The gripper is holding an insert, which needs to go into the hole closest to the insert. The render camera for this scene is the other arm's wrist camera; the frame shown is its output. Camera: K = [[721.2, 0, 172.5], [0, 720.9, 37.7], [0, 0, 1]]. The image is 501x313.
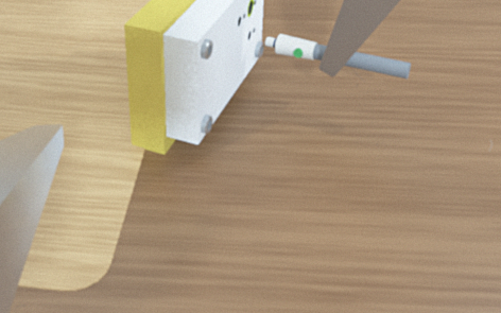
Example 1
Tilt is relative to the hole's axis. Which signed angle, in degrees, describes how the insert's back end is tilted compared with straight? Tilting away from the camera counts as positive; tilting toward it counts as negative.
-3°
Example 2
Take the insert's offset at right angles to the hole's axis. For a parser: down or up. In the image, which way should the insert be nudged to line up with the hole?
up
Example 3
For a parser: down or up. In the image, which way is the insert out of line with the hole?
down
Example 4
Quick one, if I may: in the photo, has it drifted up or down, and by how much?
Down, 1.0 mm
